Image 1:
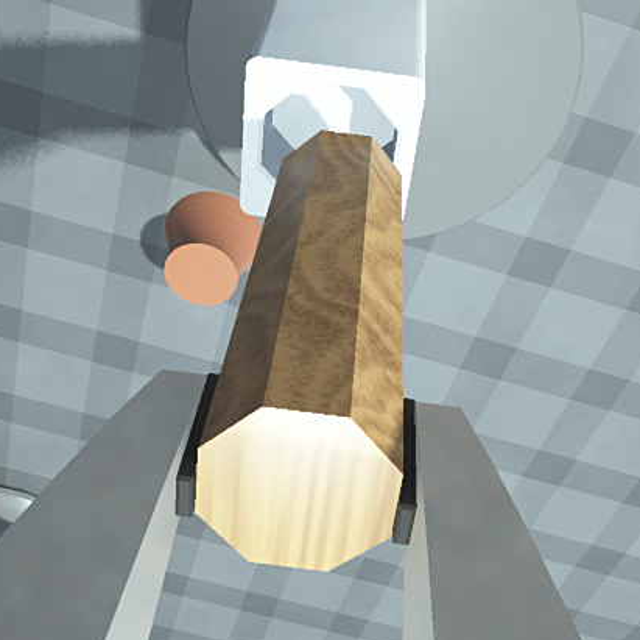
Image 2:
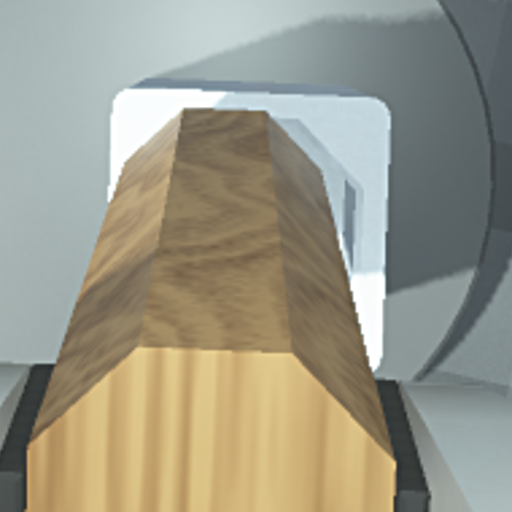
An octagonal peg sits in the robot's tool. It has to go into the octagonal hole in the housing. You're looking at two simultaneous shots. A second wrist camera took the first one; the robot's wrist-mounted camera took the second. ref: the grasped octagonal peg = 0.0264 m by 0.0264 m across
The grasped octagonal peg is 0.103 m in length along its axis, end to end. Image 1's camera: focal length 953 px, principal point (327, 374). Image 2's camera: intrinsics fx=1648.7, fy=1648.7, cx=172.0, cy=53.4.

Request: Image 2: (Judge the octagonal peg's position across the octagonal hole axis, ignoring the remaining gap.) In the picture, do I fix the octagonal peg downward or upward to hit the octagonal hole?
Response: Fix it downward in the picture.
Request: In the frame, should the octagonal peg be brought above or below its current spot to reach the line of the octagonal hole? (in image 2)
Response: Below
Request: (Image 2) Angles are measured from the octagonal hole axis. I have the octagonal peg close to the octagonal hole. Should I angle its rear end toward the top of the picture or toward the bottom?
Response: Top
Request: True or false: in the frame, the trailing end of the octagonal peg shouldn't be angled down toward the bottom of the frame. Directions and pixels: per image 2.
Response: True
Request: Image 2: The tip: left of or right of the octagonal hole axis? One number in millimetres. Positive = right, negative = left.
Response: -3.6
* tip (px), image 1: (339, 191)
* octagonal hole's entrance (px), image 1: (328, 150)
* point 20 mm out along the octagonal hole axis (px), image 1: (320, 194)
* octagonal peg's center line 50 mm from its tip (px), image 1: (324, 300)
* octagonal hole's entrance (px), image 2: (246, 231)
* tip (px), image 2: (220, 206)
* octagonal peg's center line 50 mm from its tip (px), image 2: (216, 314)
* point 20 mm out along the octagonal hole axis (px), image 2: (248, 250)
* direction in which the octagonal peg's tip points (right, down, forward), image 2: [0.04, -0.13, 0.99]
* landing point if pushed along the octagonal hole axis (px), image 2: (220, 198)
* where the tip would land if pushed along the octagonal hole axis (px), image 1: (342, 169)
